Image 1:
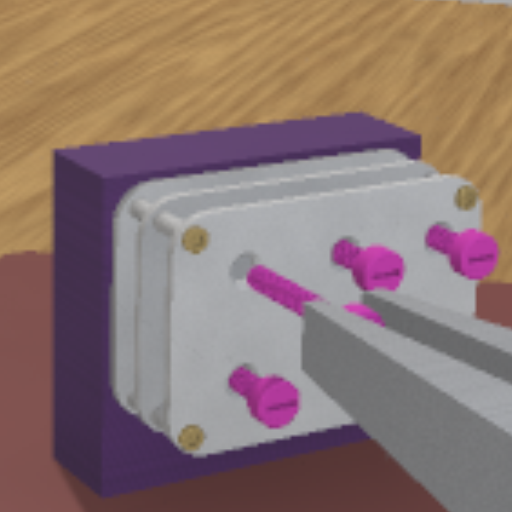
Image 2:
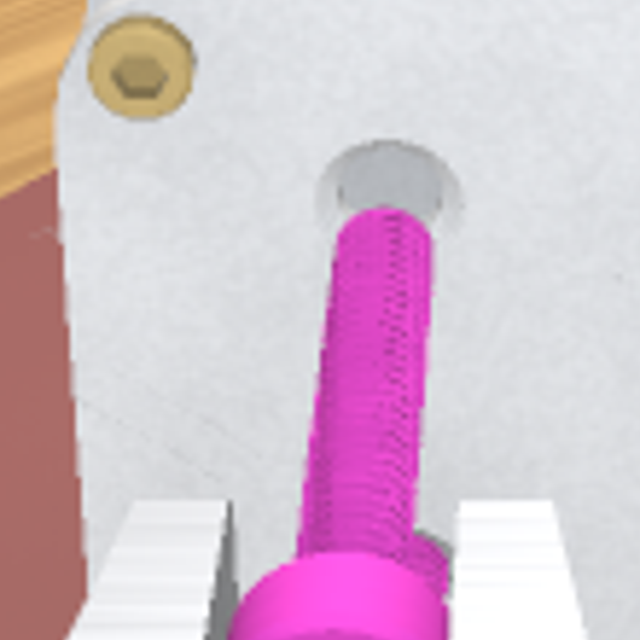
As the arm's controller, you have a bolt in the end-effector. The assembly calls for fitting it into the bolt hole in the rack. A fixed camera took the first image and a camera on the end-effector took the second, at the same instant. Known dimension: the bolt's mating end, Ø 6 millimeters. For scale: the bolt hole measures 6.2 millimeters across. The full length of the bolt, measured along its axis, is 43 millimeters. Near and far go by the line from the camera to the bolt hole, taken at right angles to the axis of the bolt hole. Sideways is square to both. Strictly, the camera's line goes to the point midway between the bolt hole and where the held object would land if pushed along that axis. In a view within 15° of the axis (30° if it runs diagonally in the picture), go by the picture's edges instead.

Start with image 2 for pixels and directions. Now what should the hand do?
It's lined up and straight, so guide it straight in.
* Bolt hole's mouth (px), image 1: (246, 270)
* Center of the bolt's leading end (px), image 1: (257, 277)
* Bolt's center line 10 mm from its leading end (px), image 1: (280, 289)
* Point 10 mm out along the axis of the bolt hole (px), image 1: (268, 283)
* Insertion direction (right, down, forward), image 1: [-0.51, -0.28, 0.81]
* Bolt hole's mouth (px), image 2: (389, 205)
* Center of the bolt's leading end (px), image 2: (384, 248)
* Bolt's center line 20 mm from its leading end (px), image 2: (365, 440)
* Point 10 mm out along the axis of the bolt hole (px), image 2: (380, 293)
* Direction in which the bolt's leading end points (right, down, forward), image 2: [0.00, -0.44, 0.90]
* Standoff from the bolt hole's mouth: 5 mm
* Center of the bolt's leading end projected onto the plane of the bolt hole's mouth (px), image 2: (389, 206)
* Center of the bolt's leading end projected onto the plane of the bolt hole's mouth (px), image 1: (246, 270)
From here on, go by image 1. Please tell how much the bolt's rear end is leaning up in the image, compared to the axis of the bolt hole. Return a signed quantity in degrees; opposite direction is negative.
0
